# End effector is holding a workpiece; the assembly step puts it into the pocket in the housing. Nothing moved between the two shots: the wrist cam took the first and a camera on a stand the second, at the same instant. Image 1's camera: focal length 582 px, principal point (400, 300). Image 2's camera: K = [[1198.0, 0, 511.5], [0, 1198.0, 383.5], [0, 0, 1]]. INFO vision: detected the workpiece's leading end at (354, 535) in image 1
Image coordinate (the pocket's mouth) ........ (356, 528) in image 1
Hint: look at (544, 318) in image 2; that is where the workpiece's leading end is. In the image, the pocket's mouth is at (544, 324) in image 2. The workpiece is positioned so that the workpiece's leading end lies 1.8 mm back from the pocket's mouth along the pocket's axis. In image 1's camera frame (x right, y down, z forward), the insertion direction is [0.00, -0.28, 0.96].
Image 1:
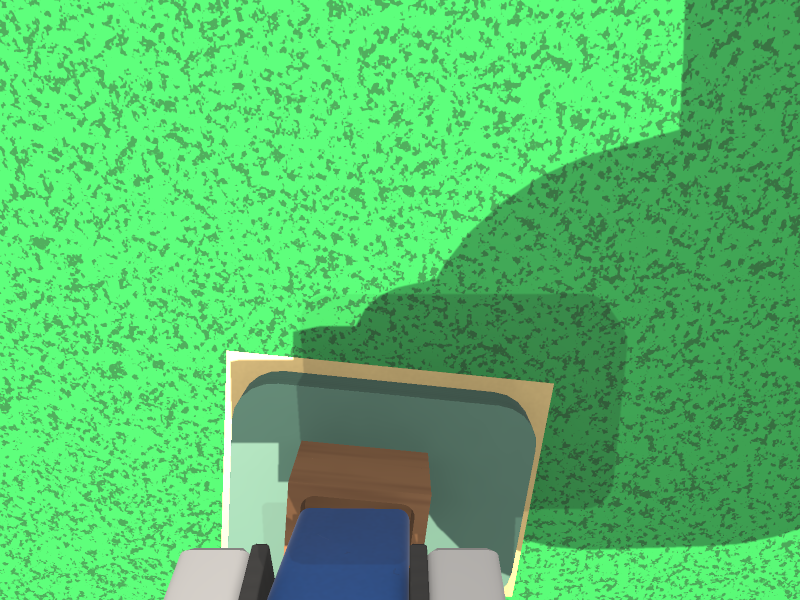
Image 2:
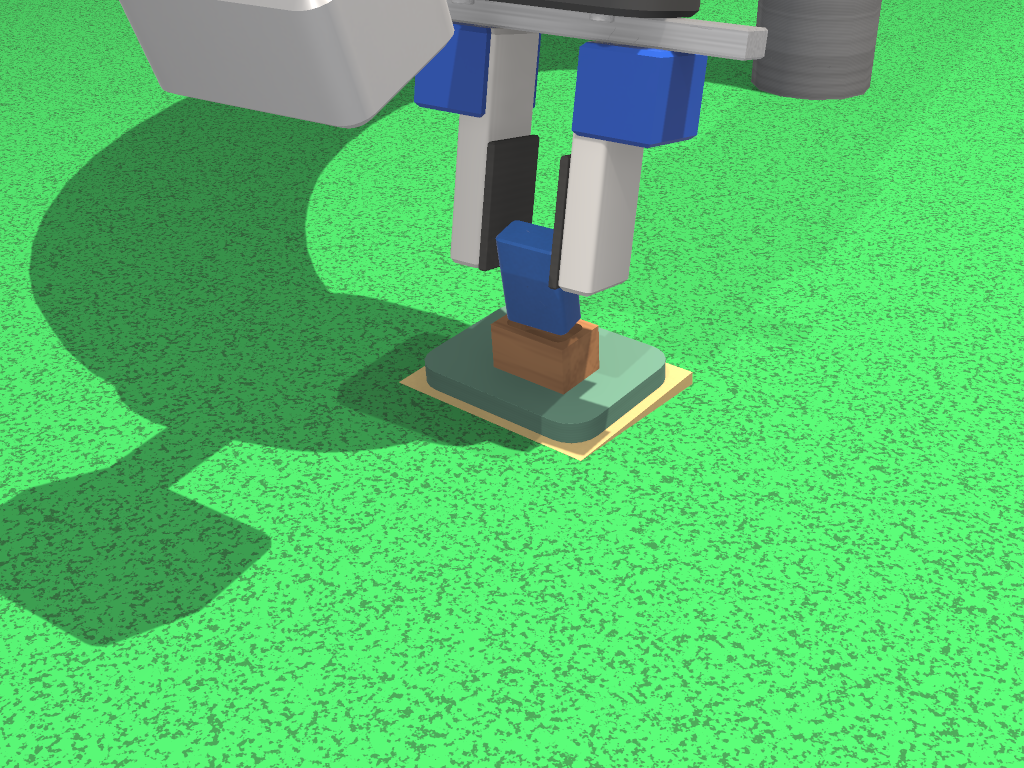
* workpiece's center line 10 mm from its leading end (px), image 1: (347, 575)
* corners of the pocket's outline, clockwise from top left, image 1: (301, 494), (416, 505), (408, 560), (297, 549)
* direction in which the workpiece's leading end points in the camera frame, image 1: [0.02, -0.14, 0.99]
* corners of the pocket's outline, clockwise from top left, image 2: (502, 323), (529, 306), (586, 326), (560, 344)
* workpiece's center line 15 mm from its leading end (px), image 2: (537, 266)
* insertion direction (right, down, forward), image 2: [0.05, 0.84, 0.53]
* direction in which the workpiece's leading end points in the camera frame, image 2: [0.12, 0.76, 0.64]
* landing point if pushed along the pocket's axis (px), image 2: (544, 325)
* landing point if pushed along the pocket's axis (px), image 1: (355, 527)
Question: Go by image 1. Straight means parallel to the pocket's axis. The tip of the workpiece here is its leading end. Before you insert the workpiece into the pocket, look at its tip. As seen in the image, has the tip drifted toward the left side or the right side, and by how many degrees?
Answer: The right side, 2 degrees
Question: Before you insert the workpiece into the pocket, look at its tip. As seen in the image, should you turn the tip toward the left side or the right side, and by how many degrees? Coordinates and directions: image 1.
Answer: The left side, 2 degrees
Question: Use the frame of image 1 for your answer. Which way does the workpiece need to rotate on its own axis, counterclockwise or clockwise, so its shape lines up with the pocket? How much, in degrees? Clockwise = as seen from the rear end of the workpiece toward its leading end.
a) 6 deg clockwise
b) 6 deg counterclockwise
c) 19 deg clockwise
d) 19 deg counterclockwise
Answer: a
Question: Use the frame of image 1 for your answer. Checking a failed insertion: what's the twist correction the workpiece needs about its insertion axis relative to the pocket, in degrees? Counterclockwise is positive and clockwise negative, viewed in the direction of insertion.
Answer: -6°
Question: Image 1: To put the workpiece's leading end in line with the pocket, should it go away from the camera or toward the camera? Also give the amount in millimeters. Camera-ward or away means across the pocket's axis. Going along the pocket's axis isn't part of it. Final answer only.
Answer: 0 mm
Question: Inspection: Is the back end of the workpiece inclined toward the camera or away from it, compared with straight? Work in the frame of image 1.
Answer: The back end is inclined 8° toward the camera.
